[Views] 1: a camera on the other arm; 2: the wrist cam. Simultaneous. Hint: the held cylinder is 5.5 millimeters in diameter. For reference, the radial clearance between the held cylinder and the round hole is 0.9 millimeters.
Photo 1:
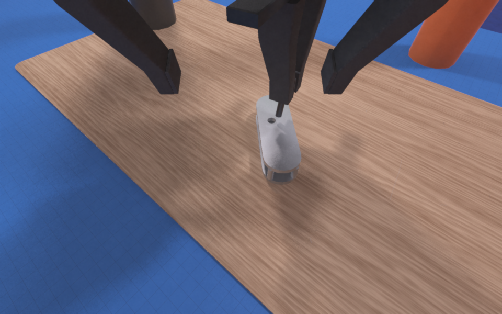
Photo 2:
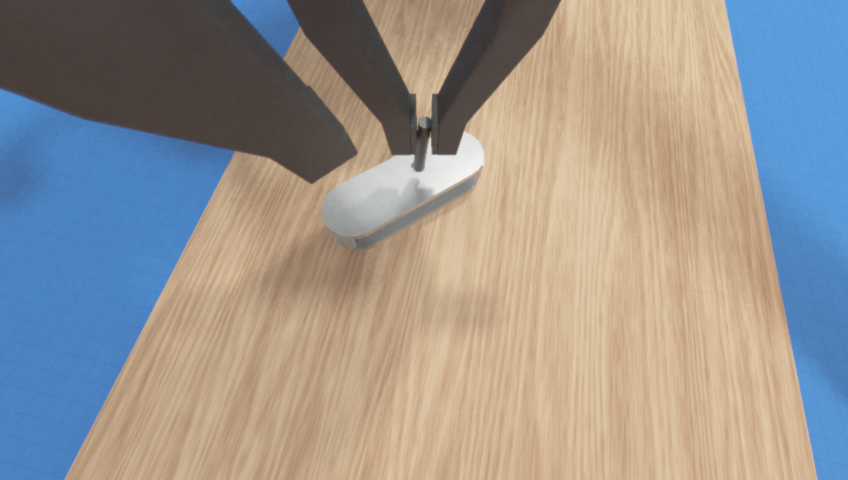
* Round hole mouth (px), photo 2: x=418, y=166
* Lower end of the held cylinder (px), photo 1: x=278, y=115
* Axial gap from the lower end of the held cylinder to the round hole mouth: 7.8 mm
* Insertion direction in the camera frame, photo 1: [0.00, 0.62, 0.79]
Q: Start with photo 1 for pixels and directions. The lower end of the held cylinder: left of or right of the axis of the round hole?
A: Right
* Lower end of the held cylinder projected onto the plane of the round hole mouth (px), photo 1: x=277, y=122
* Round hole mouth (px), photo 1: x=271, y=120
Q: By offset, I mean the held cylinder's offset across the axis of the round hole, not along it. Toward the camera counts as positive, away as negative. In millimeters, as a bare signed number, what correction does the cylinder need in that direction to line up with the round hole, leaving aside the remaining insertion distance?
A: -1.6
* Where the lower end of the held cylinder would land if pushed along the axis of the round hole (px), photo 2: x=418, y=176
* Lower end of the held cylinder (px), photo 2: x=418, y=167
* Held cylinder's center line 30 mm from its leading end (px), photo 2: x=424, y=127
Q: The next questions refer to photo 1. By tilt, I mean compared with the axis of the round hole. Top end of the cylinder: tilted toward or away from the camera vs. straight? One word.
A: away
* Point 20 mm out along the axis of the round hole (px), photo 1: x=273, y=102
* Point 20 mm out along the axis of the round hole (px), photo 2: x=417, y=140
